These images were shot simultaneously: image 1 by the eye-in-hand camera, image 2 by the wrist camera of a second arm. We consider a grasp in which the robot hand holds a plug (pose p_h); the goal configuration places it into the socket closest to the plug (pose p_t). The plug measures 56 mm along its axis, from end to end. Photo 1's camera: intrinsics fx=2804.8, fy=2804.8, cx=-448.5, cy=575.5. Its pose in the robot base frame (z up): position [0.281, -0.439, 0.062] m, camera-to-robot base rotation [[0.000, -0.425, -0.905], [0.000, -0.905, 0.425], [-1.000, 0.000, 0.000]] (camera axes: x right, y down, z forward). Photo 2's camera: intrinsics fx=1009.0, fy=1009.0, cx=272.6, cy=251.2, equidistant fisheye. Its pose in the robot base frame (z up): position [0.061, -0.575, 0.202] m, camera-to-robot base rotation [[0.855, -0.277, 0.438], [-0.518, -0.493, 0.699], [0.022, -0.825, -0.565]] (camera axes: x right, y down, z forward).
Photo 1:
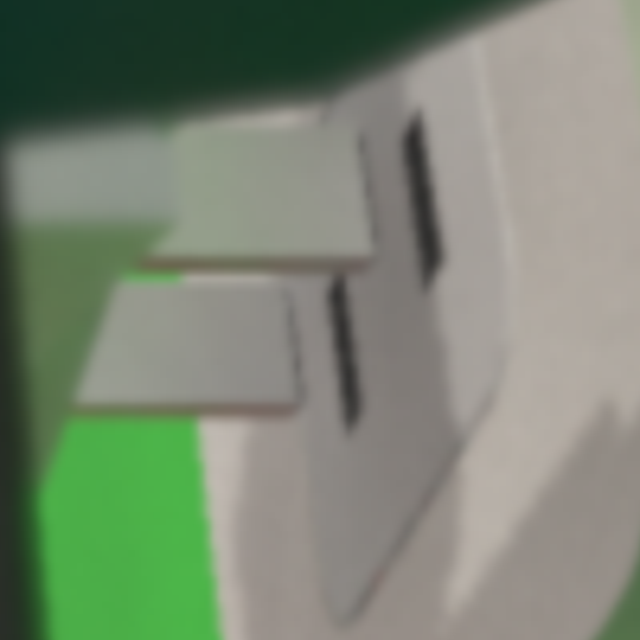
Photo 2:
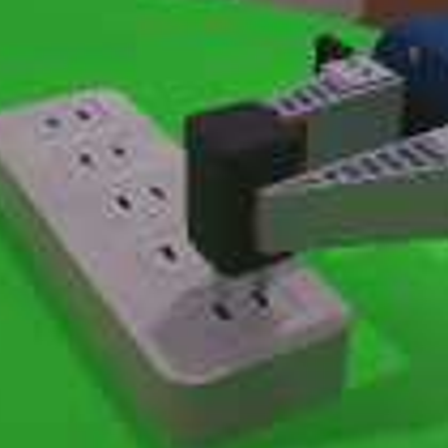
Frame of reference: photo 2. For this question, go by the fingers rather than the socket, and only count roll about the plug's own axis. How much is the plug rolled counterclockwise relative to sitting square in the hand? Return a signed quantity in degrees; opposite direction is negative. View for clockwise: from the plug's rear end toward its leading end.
0

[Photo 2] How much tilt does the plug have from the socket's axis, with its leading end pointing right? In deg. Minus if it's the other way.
0
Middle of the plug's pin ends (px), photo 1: (331, 278)
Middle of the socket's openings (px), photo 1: (381, 278)
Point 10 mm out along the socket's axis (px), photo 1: (152, 278)
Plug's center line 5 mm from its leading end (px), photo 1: (216, 278)
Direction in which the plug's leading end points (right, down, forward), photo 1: [1.00, 0.00, 0.00]
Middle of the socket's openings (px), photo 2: (240, 305)
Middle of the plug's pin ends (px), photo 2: (240, 299)
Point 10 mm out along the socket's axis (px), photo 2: (240, 277)
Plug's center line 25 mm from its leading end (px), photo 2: (241, 225)
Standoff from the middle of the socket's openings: 2 mm
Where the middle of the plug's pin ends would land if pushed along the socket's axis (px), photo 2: (240, 305)
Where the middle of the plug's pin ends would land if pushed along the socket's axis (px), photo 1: (381, 278)

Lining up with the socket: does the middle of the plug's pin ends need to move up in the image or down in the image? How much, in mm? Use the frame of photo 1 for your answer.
0 mm

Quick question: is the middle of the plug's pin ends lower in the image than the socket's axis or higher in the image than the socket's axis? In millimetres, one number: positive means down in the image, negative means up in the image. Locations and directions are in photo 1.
0
